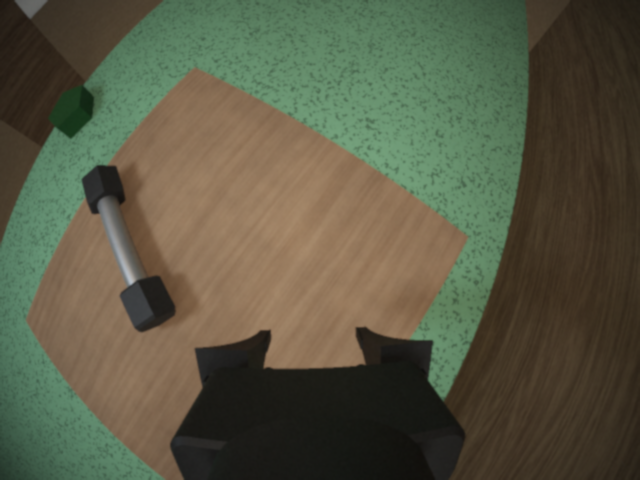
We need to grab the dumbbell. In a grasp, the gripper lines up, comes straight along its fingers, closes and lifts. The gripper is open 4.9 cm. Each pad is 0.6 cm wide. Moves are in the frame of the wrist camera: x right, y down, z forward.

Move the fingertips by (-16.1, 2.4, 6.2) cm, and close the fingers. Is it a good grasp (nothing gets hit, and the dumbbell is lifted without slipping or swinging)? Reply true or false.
false

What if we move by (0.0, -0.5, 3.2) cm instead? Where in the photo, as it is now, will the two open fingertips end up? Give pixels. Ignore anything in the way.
(278, 312) and (349, 310)
